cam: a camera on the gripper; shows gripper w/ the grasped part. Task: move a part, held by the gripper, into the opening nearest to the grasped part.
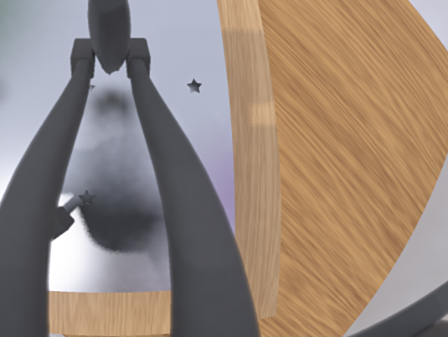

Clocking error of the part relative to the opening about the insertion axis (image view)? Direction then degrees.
CCW 26 deg
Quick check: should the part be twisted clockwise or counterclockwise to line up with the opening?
clockwise
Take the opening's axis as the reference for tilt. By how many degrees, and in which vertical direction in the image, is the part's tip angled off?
5° up
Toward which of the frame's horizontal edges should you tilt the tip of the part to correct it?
Toward the bottom edge
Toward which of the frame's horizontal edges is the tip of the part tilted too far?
Toward the top edge
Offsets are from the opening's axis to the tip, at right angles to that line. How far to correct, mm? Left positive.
13 mm
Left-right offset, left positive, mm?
-13 mm
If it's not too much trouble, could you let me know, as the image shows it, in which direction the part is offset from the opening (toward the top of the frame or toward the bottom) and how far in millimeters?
Toward the top of the frame, 4 mm
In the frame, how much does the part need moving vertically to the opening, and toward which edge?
4 mm, toward the bottom edge
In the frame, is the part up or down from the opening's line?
It's up from the line in the frame.
